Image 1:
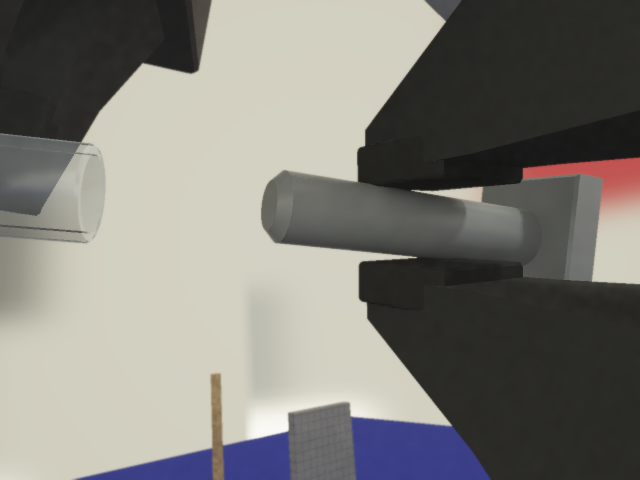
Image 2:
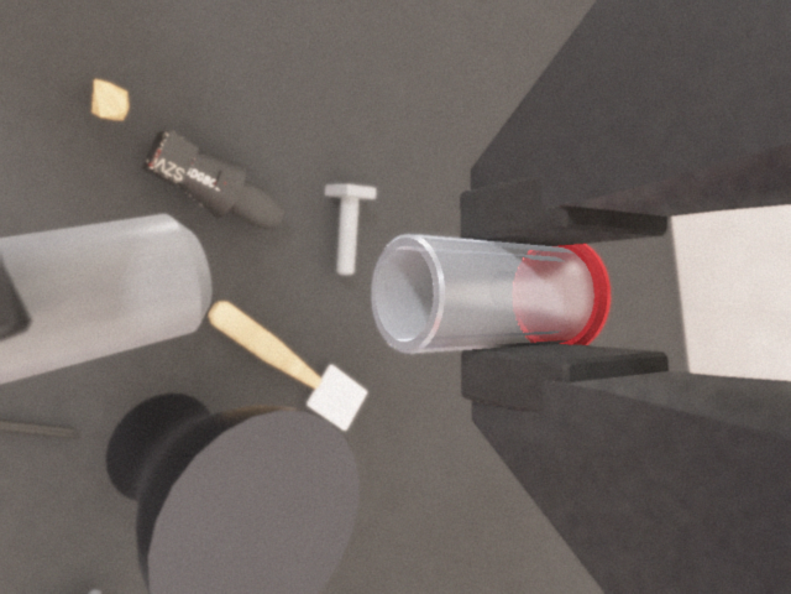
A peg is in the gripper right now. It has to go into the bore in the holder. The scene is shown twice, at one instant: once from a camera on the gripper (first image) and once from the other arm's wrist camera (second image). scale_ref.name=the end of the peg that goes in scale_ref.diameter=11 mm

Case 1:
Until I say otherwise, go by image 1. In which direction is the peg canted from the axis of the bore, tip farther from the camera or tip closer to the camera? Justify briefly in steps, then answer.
If it were straight, the peg would be seen about 94° from end-on
It's seen about 107° from end-on
Its rear end leans 107 - 94 = 13° farther from the camera, so its tip points closer to the camera
=> Closer
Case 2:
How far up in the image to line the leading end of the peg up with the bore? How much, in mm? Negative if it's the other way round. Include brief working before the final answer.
Tip at (268, 205), bore at (93, 194)
Gap along the axis ≈ 24.8 mm
Pushed straight in, it lands at (89, 188)
Its miss has a component of 5.6 px up in the image
Scale that way ≈ 7.16 px/mm
Offset = 5.6 / 7.16 = 0.8 mm
=> -0.8
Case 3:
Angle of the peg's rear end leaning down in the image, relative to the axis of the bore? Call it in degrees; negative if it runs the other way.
2
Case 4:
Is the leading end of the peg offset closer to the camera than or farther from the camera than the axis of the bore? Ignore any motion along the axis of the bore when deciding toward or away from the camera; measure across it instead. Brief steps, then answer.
Image 1: tip at (268, 205), bore at (93, 194)
Image 2: tip at (194, 270), bore at (402, 293)
Let g be the gap along the axis, d the offset away from image 1's camera, and s the offset downward in image 1
s ≈ -0.8 mm
In image 1 it looks 23.5 mm out along the axis: 0.97 g + 0.26 d = 23.5
In image 2 it looks -2.0 mm across the axis (down is positive): 0.98 d + 0.17 s = -2.0
Solving: g = 24.7 mm, d = -1.9 mm
=> Closer
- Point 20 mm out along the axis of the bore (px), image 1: (235, 207)
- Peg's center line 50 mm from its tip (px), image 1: (520, 238)
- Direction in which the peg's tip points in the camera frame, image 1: [-0.91, -0.10, -0.41]
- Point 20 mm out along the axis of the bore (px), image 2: (241, 292)
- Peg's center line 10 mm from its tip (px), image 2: (77, 294)
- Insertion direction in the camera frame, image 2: [0.80, 0.01, 0.60]
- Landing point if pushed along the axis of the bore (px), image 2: (405, 277)
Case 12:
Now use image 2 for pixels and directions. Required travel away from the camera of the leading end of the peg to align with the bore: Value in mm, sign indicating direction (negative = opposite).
0.4
